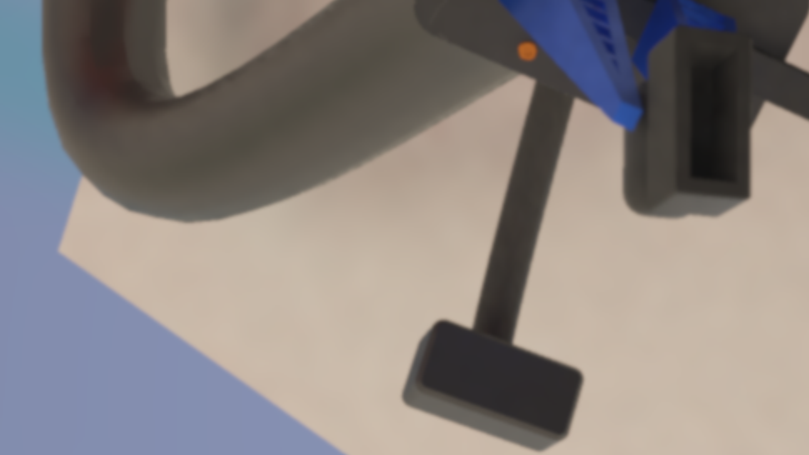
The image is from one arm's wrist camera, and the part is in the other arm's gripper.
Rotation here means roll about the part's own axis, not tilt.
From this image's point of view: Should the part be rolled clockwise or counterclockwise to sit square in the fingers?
Clockwise

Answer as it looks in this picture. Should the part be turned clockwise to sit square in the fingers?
Yes
